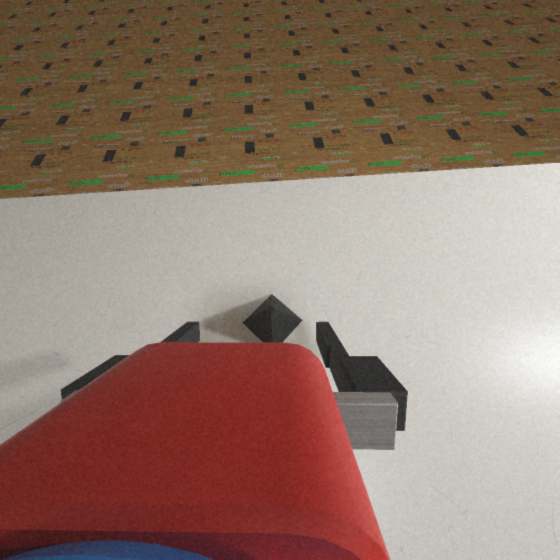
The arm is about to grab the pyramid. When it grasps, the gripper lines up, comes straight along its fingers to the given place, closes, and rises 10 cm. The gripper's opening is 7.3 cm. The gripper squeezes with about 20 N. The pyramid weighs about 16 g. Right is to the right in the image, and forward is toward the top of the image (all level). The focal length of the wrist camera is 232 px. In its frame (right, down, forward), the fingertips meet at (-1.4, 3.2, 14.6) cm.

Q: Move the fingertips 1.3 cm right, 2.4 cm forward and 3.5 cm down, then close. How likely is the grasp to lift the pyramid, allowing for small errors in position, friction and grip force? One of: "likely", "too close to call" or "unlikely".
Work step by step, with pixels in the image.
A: Open fingertips: (234, 312) and (323, 312)
Their height above the table: 2.0 cm
Way in: clear.
The fingers overlap it by 1.2 cm from their tips.
They meet a corner or a slope.
That's too steep for friction to hold.
Answer: unlikely
